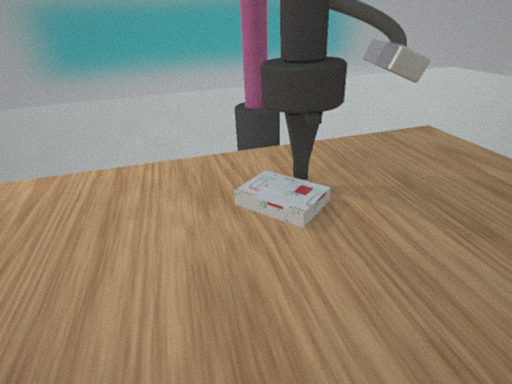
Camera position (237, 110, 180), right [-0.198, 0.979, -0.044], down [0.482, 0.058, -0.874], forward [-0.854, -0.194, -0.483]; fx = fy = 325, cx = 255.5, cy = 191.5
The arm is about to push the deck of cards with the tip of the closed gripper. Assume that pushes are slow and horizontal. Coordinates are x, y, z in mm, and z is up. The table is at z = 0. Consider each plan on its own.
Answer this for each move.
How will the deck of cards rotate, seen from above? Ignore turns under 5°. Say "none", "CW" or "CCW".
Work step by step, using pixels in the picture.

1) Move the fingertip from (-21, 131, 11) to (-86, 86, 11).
Center of mass: (281, 195)
Path: (342, 218) to (298, 183)
Looking along the push, its line passes 27 mm right of the center of mass.
Pushing on the right turns it counterclockwise.
Answer: CCW

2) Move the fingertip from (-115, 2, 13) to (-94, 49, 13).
Center of mass: (281, 195)
Path: (233, 168) to (267, 178)
Looking along the push, its line passes 21 mm left of the center of mass.
Pushing on the left turns it clockwise.
Answer: CW

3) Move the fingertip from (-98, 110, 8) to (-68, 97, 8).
Center of mass: (281, 195)
Path: (321, 182) to (307, 195)
Looking along the push, its line passes 22 mm left of the center of mass.
Pushing on the left turns it clockwise.
Answer: CW

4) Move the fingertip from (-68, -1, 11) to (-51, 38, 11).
Center of mass: (281, 195)
Path: (219, 187) to (250, 196)
Looking along the push, its line passes 23 mm right of the center of mass.
Pushing on the right turns it counterclockwise.
Answer: CCW

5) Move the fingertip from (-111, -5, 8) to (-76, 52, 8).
Center of mass: (281, 195)
Path: (226, 172) to (267, 189)
Looking along the push, its line passes 2 mm left of the center of mass.
That leaves almost no lever to turn it.
Answer: none

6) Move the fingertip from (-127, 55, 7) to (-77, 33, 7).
Center of mass: (281, 195)
Path: (276, 170) to (250, 188)
Looking along the push, its line passes 40 mm right of the center of mass.
Pushing on the right turns it counterclockwise.
Answer: CCW
